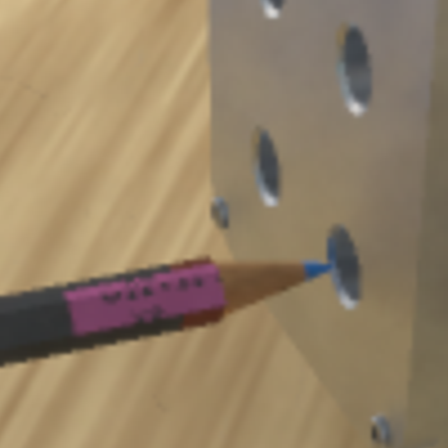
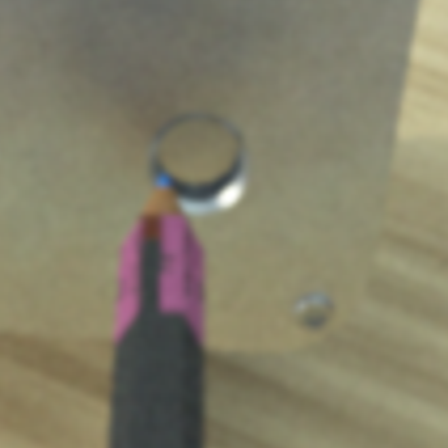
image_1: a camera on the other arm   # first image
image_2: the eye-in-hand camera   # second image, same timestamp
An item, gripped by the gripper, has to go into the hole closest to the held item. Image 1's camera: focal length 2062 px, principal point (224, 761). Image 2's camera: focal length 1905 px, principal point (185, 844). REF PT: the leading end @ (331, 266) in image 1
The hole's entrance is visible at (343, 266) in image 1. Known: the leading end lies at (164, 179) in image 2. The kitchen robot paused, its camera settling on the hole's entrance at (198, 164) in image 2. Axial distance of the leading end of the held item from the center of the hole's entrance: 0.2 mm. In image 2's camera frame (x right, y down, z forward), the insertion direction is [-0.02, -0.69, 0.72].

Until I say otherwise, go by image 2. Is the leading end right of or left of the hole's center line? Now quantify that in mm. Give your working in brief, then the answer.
Leading end at (164, 179), hole at (198, 164)
Gap along the axis ≈ 0.2 mm
Pushed straight in, it lands at (164, 179)
Its miss has a component of 34.2 px left
Scale that way ≈ 9.67 px/mm
Offset = 34.2 / 9.67 = 3.5 mm
Answer: left, 3.5 mm
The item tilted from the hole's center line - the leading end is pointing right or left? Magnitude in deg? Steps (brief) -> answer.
Leading end at (164, 179)
30 mm back along its center line: (160, 321)
If it were straight, that would be at (168, 322)
The difference has a component of 8.2 px left
At about 10.84 px/mm, that's 8.2 / 10.84 = 0.8 mm
Its tail end leans asin(0.8 / 30) = 2° that way, so its leading end points right
Answer: right, 2°
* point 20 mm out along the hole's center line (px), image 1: (192, 298)
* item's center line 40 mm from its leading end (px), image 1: (24, 326)
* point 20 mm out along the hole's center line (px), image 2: (203, 254)
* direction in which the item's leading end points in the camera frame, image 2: [0.01, -0.69, 0.73]
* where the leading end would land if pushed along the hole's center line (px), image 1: (332, 266)
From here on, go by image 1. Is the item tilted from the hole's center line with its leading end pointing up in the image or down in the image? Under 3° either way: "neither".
neither
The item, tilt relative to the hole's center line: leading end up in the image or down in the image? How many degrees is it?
down, 1°
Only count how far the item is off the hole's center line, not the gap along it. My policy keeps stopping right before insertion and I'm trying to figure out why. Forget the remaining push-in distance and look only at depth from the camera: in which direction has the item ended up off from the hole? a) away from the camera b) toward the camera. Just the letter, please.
a
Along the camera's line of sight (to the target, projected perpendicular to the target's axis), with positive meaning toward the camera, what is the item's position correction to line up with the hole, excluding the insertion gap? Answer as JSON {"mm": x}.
{"mm": 3.8}
